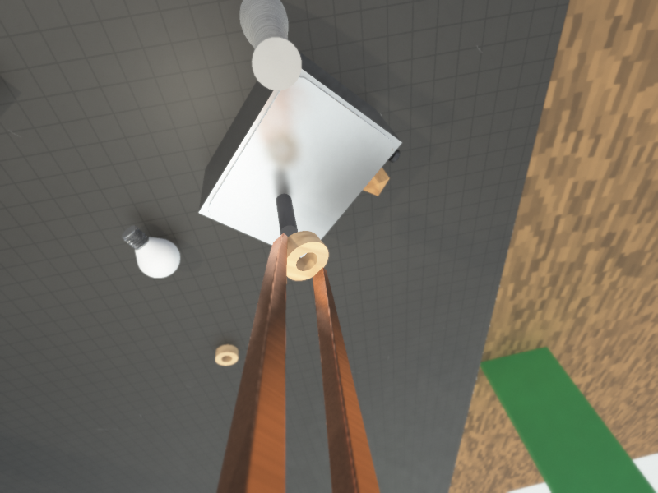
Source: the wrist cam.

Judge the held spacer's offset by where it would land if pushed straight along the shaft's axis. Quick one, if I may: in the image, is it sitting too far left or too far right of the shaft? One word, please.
right

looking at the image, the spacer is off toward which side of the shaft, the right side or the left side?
the right side

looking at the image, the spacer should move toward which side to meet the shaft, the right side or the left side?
the left side

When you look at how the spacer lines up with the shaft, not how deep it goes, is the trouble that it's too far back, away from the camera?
No

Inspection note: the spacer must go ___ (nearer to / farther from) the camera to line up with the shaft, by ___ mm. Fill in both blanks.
Farther from, 5 mm

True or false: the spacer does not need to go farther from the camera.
False

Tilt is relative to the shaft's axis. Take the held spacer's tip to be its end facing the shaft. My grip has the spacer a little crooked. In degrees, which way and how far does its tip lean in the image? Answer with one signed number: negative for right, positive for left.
17°

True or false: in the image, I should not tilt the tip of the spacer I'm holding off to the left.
True
